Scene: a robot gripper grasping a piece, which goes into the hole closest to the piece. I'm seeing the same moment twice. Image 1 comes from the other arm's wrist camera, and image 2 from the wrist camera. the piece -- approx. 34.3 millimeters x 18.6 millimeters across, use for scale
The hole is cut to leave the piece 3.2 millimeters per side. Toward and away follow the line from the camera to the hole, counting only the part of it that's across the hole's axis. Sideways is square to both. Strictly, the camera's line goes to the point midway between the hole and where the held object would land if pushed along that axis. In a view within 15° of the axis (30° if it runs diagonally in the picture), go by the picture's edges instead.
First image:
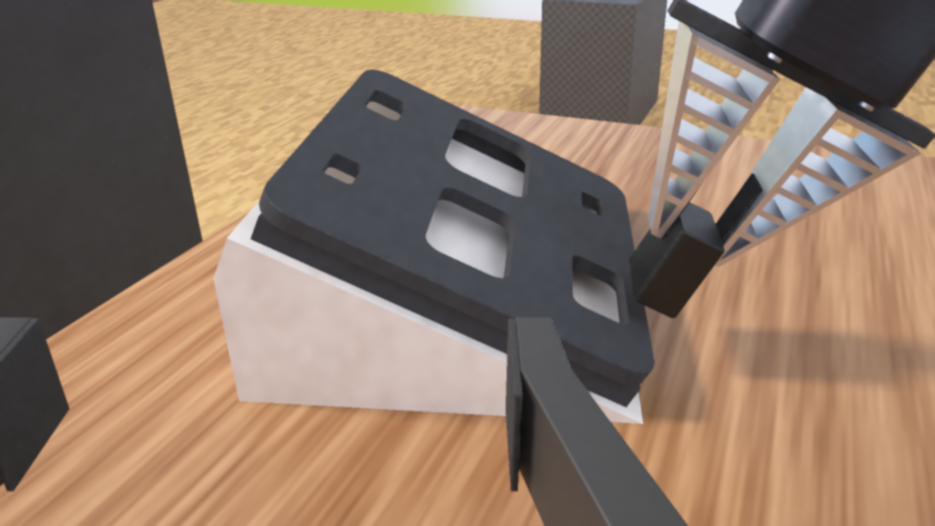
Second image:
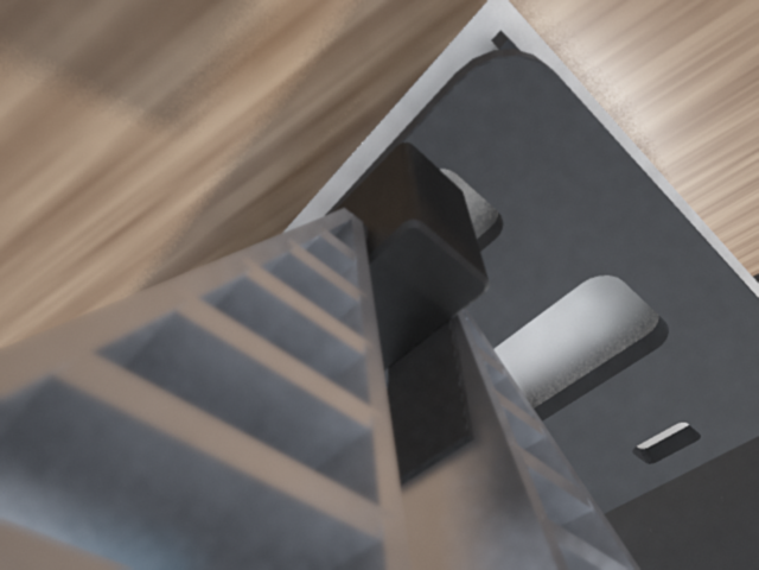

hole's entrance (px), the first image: (599, 288)
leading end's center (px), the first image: (650, 288)
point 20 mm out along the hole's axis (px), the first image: (624, 250)
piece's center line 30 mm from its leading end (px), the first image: (692, 229)
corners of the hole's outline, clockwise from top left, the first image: (572, 252), (622, 276), (630, 328), (573, 301)
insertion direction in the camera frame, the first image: [-0.42, 0.77, 0.48]
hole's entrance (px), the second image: (417, 248)
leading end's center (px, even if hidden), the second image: (381, 220)
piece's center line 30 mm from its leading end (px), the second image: (380, 303)
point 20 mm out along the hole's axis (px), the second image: (422, 295)
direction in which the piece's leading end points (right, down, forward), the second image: [0.01, -0.57, 0.82]
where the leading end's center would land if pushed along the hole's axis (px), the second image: (381, 197)
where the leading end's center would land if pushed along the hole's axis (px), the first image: (635, 310)
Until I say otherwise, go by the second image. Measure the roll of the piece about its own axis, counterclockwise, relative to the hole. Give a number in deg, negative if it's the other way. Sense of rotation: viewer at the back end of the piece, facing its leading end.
-1
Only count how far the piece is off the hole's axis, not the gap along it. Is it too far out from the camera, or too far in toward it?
Too far in toward the camera, 14.8 mm.
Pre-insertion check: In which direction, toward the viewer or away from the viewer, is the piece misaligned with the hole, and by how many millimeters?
Toward the viewer, 14.8 mm
